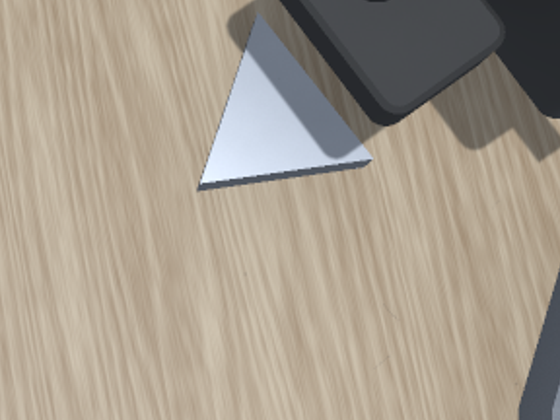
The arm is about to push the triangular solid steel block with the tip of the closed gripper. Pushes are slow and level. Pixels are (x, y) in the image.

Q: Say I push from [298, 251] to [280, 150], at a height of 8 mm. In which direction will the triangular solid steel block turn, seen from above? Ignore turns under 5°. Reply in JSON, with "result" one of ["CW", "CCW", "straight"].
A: {"result": "straight"}
